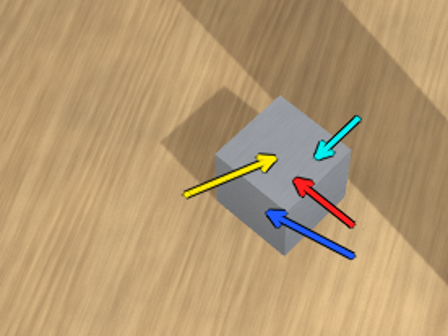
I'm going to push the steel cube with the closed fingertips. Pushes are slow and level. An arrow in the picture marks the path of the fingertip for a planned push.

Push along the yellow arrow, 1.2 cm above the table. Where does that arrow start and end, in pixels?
From (186, 194) to (273, 158)

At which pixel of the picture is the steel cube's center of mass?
(282, 176)

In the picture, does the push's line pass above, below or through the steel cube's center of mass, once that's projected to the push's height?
Above it

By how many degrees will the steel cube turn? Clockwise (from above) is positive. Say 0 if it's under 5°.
34
